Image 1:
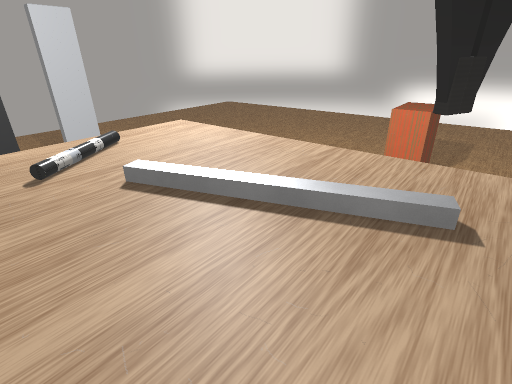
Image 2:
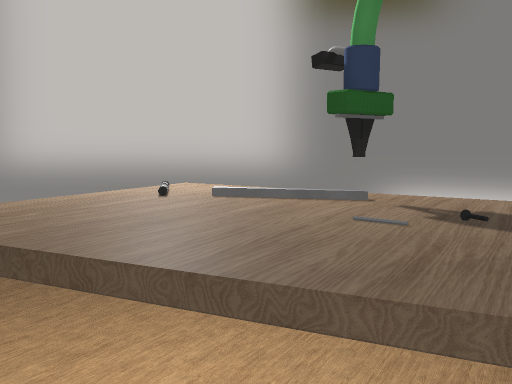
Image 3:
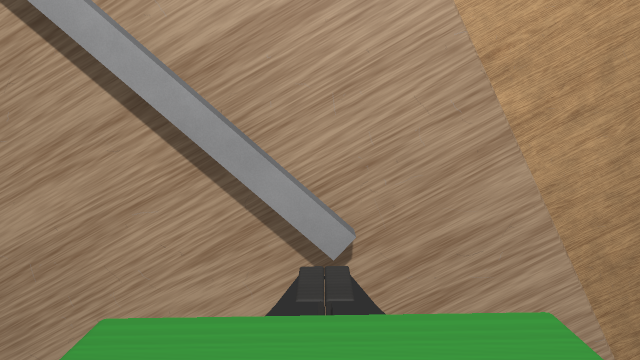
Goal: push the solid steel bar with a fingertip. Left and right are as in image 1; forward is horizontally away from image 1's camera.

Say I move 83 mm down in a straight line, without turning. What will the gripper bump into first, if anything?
The solid steel bar
